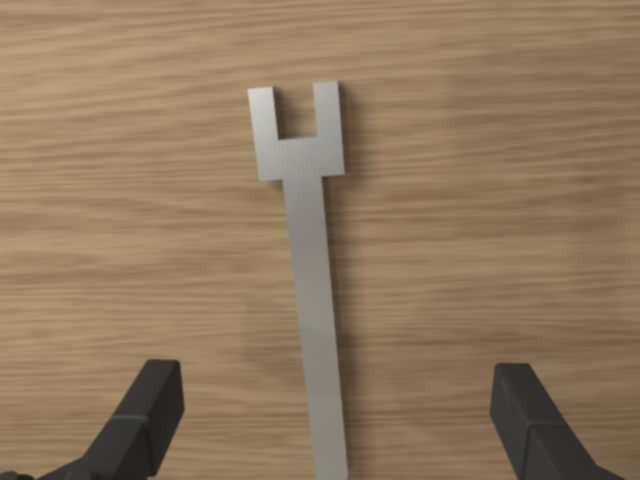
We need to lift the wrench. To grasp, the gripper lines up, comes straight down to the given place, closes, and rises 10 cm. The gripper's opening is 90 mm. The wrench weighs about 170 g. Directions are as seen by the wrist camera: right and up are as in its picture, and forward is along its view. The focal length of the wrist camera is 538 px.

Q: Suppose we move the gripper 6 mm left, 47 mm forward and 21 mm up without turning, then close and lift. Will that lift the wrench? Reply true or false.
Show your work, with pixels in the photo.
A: Open fingertips: [198, 296] and [435, 298]
Their height above the table: 12 mm
Way in: clear.
Between the pads: nothing. They close 4 mm short of it.
Answer: false
